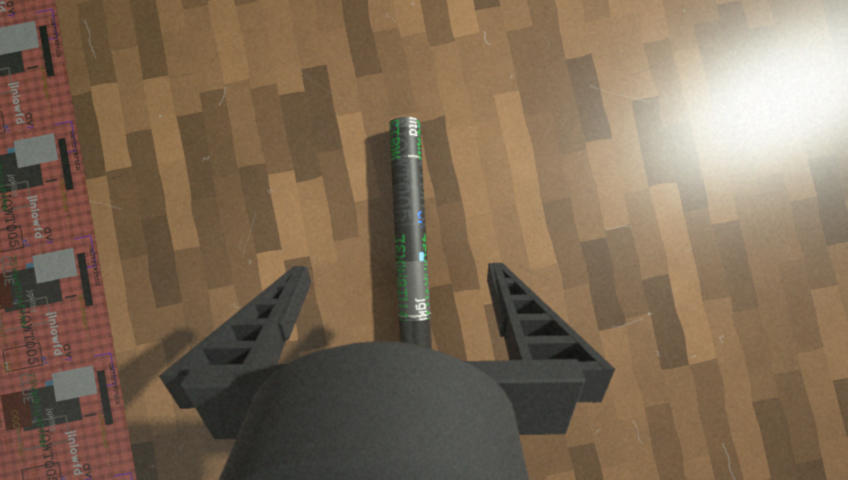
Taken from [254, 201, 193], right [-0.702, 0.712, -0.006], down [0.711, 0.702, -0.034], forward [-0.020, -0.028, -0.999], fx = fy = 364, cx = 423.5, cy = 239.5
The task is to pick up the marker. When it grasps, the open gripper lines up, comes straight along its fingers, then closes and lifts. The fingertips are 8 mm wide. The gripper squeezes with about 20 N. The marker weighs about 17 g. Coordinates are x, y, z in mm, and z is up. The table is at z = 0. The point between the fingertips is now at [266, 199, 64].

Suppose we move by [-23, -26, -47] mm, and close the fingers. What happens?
It slips out as the fingers close.

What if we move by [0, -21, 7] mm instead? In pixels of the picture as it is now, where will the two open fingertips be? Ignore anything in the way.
[260, 232] and [446, 229]

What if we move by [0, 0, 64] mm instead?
[195, 295] and [547, 289]
